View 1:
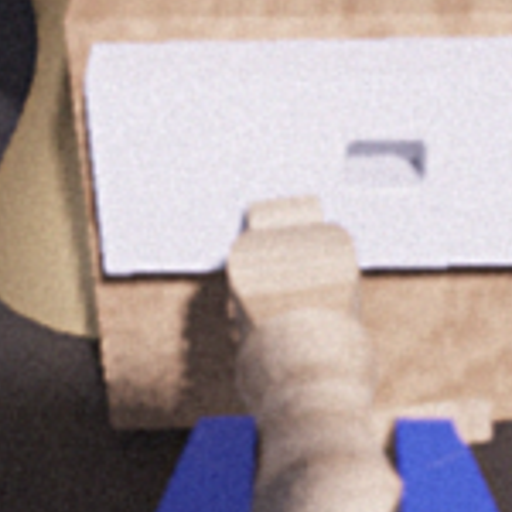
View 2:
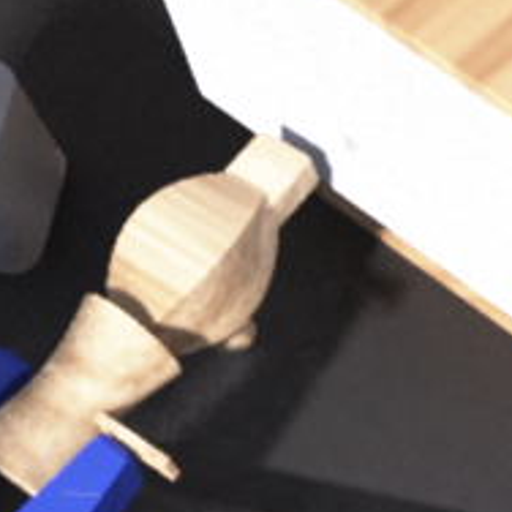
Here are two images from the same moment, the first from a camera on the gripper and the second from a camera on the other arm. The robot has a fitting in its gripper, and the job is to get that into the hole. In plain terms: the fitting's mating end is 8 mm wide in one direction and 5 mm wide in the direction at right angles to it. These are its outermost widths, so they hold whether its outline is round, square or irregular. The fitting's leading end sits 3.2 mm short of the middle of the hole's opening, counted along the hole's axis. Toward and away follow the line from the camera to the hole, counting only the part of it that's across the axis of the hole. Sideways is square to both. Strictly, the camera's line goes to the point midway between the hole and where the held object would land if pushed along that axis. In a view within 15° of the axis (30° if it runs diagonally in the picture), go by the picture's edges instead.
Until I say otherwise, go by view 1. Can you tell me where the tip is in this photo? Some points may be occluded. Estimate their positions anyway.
x=285, y=215

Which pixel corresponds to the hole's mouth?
x=385, y=166

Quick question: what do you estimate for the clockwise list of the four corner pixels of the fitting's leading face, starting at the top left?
x=246, y=199, x=319, y=190, x=323, y=231, x=251, y=239

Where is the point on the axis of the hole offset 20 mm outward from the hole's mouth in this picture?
x=400, y=260

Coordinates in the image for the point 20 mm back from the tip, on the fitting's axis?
x=299, y=315

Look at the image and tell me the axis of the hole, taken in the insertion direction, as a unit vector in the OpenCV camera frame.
[-0.05, -0.61, 0.79]

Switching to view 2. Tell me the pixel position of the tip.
x=290, y=155

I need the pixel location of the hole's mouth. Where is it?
x=372, y=167

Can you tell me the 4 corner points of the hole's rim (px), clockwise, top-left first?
x=340, y=131, x=398, y=172, x=404, y=201, x=347, y=161

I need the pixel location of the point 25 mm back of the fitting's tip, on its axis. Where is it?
x=158, y=306

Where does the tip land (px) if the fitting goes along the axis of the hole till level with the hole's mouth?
x=308, y=137

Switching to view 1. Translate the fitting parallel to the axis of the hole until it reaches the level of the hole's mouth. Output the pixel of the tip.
x=284, y=201

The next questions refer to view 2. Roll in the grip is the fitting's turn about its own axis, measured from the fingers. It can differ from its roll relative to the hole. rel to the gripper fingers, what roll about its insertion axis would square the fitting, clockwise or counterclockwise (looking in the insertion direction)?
clockwise

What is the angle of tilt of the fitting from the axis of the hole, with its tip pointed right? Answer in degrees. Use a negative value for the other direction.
-3

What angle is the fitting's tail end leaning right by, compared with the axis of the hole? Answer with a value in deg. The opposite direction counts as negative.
3

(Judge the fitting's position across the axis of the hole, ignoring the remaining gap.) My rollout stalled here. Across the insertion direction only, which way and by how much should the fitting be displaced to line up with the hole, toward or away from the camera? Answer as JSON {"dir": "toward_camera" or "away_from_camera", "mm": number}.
{"dir": "toward_camera", "mm": 9.1}

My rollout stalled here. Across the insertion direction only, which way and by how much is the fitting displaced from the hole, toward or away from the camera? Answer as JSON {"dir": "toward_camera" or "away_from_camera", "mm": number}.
{"dir": "away_from_camera", "mm": 9.1}

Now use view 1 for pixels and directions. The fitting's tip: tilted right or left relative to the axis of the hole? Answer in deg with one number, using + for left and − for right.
3

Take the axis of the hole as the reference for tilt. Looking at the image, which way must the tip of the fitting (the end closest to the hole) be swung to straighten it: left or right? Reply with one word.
right

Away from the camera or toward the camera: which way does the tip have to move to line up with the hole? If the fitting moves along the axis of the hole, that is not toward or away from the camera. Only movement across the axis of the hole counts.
Toward
